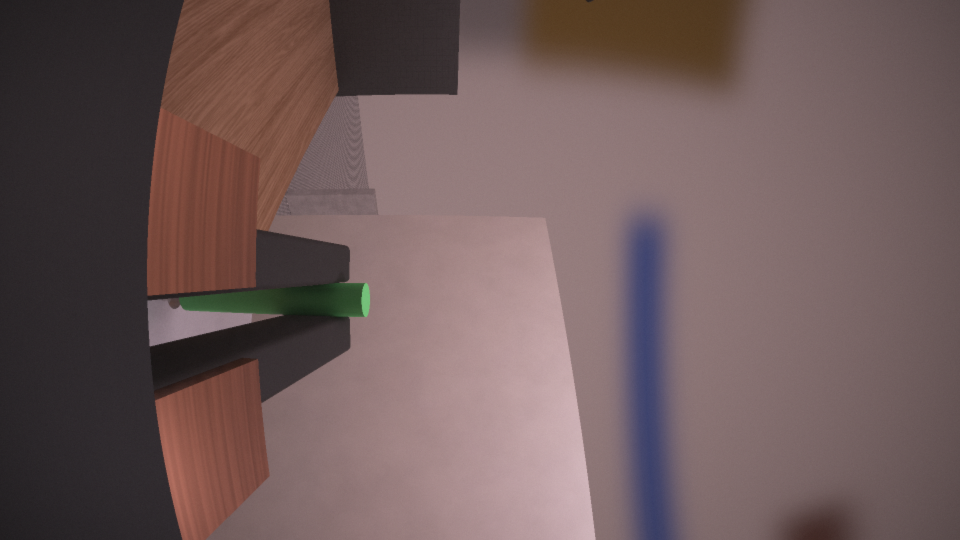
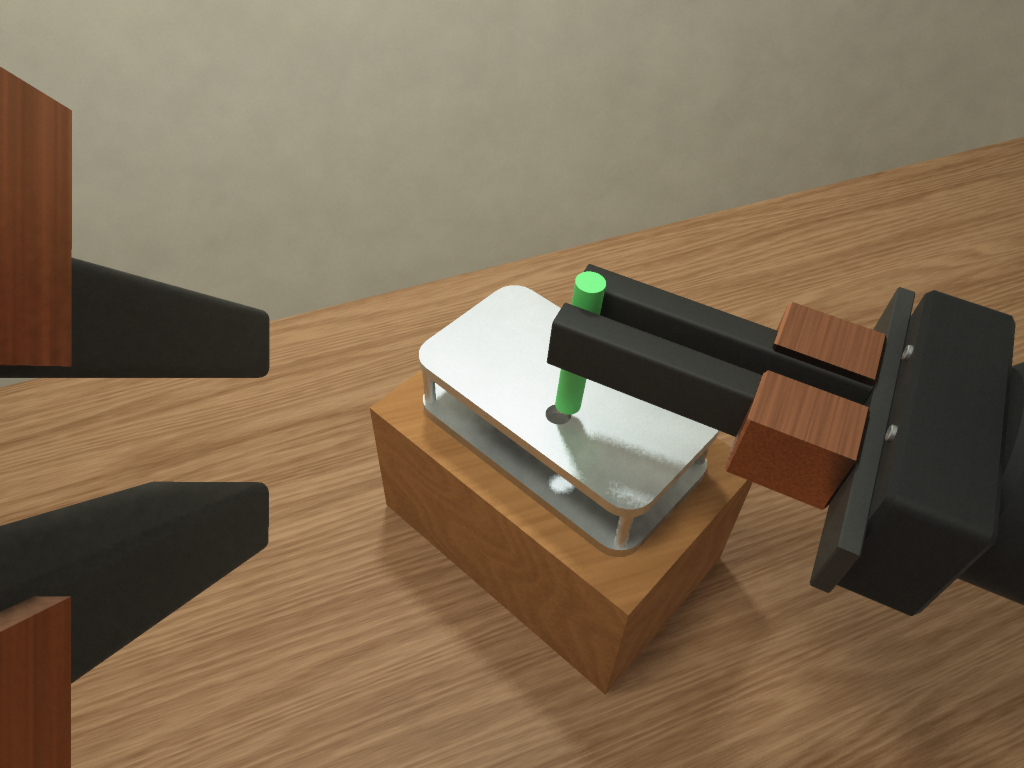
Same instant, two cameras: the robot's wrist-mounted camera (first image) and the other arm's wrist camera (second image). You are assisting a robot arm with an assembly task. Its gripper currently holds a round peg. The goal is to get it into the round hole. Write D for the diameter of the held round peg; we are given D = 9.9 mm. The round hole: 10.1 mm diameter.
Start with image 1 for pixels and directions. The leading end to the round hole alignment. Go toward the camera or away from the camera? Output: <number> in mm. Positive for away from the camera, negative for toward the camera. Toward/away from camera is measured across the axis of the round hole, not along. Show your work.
Image 1: leading end at (187, 295), round hole at (175, 294)
Image 2: leading end at (568, 404), round hole at (558, 414)
Let g be the gap along the axis, d the offset away from image 1's camera, and s the offset downward in image 1
s ≈ 0.3 mm
In image 1 it looks 4.4 mm out along the axis: 0.81 g + 0.58 d = 4.4
In image 2 it looks 3.3 mm across the axis (right is positive): -0.92 d + 0.38 s = 3.3
Solving: g = 7.9 mm, d = -3.5 mm
Answer: 3.5

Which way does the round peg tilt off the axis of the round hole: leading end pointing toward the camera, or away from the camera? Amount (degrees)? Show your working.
If it were straight, the round peg would be seen about 56° from end-on
It's seen about 53° from end-on
Its tail end leans 56 - 53 = 3° toward the camera, so its leading end points away from the camera
Answer: 3 degrees away
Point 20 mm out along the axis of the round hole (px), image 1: (222, 296)
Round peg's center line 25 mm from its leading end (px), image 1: (249, 297)
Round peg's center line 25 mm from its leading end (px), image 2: (576, 361)
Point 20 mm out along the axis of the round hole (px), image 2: (561, 380)
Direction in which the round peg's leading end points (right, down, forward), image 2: [-0.06, 0.63, 0.77]
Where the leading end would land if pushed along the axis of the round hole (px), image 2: (566, 417)
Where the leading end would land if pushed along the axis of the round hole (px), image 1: (169, 294)

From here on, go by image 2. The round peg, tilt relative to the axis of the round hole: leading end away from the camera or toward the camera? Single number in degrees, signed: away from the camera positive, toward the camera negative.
1

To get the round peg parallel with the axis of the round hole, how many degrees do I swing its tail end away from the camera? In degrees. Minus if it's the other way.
1
